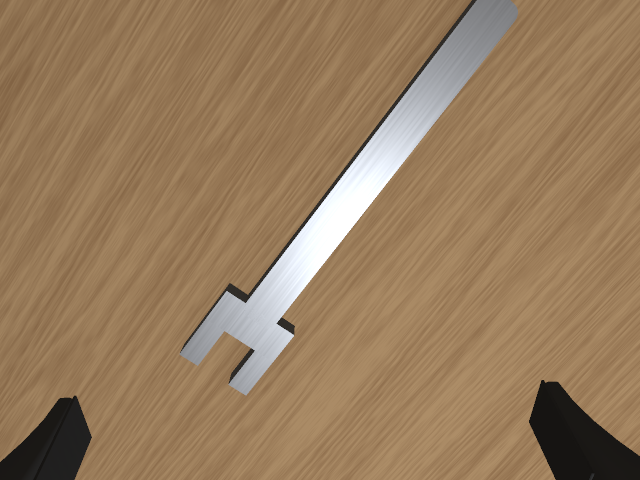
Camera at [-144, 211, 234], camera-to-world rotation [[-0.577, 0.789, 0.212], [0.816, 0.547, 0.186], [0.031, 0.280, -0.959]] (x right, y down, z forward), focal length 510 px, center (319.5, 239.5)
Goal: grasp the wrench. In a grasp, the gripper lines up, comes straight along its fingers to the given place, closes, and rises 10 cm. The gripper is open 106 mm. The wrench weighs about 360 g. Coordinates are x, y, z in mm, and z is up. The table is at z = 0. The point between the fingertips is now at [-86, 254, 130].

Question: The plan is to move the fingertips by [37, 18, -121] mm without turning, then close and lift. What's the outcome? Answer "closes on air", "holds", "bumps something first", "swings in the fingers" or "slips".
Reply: bumps something first

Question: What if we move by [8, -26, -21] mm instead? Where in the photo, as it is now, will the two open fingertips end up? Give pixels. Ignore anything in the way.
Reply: [13, 342] and [410, 329]

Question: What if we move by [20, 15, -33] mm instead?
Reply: [141, 420] and [480, 408]

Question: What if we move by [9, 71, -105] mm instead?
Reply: [307, 366] and [535, 358]

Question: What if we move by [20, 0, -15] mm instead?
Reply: [71, 436] and [461, 422]

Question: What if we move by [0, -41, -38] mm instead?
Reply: [11, 268] and [376, 258]
